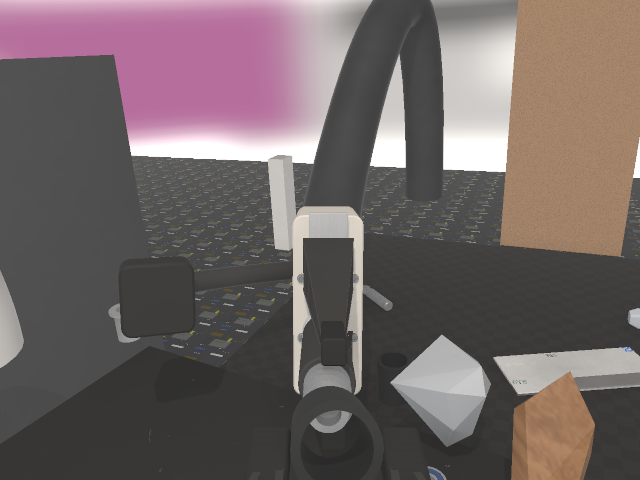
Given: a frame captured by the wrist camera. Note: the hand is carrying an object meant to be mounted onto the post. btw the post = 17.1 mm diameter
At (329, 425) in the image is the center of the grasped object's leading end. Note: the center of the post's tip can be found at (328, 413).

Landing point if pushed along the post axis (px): (328, 399)
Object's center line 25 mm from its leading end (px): (336, 446)
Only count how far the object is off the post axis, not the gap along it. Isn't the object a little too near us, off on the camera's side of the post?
Yes
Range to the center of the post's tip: 17.6 cm
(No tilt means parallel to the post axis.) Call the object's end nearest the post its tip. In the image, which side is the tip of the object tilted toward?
Left
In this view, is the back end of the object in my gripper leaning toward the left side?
No
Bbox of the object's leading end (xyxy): [291, 386, 367, 466]
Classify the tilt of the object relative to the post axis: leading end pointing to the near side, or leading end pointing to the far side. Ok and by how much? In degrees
Far side, 17 degrees
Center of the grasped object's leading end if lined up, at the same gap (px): (329, 440)
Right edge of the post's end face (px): (348, 412)
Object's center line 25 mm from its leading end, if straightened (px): (332, 477)
